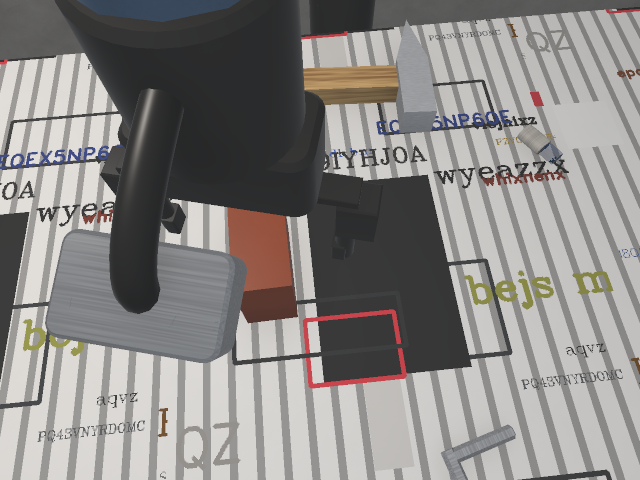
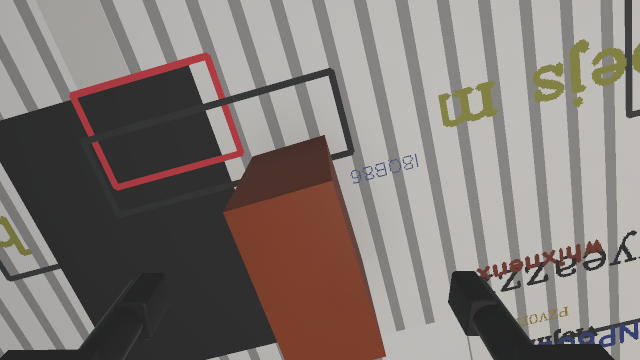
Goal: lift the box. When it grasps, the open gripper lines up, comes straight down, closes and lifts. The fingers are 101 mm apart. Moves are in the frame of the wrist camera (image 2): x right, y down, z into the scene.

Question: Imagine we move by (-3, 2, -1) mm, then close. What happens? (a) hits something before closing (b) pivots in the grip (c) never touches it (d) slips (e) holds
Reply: c

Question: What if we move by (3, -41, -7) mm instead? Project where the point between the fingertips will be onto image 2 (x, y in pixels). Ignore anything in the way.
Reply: (317, 173)
